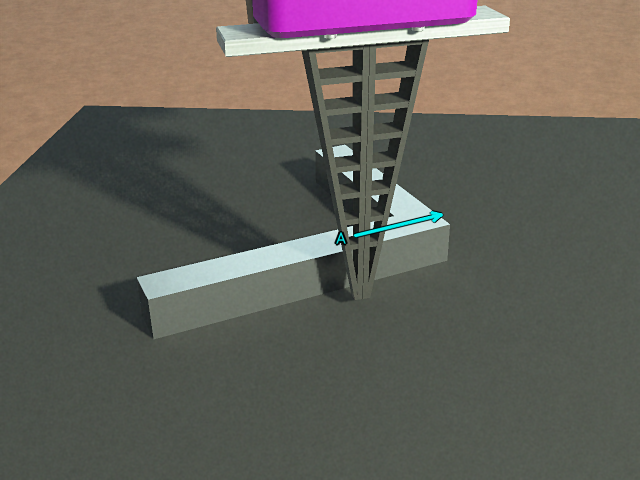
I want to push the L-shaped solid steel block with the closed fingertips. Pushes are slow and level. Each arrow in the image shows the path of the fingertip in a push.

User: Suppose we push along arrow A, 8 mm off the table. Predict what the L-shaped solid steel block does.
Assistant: It slides along with almost no turn.
